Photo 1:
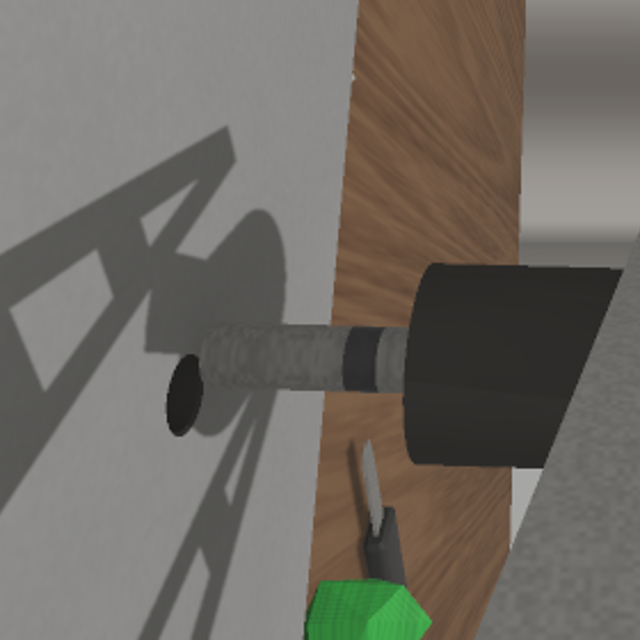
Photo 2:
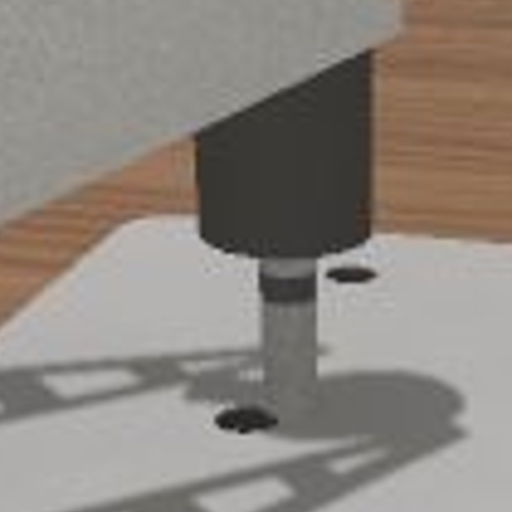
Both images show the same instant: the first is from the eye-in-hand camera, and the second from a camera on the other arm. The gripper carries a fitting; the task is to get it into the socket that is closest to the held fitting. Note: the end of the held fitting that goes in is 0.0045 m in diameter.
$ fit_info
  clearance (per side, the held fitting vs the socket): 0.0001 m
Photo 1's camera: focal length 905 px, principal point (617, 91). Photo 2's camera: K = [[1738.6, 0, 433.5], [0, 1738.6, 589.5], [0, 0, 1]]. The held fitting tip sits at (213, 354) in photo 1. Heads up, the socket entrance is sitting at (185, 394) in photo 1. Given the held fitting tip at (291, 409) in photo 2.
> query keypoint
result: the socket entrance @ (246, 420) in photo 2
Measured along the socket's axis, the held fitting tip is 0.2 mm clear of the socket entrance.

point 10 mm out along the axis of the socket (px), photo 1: (334, 394)
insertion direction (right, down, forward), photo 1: [-1.00, 0.00, 0.00]
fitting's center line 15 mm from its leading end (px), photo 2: (286, 234)
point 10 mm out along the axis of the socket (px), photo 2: (243, 303)
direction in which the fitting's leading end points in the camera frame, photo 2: [-0.02, 0.87, 0.50]
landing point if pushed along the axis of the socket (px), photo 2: (291, 411)
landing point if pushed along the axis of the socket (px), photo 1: (210, 354)
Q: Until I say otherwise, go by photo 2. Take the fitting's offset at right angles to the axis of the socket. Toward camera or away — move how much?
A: 1.7 mm toward the camera.
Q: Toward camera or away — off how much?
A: 1.7 mm away from the camera.
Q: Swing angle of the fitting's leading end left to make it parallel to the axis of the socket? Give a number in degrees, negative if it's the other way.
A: 1
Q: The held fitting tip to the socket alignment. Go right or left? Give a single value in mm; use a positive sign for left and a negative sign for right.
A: 3.7
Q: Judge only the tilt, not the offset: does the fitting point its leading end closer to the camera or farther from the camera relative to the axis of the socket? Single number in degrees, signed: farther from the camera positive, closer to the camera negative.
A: 1
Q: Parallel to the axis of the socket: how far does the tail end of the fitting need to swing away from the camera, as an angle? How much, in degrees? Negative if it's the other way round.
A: 1
